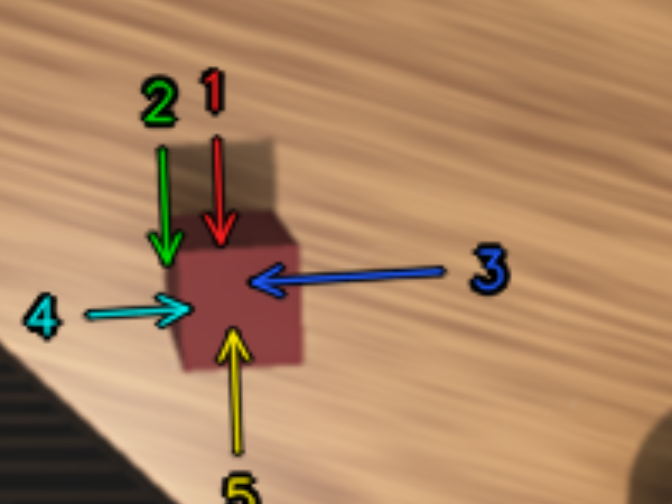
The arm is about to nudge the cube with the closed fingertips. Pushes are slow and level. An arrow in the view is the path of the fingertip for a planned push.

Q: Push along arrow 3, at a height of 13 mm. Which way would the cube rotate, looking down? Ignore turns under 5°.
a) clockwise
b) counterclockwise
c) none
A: c
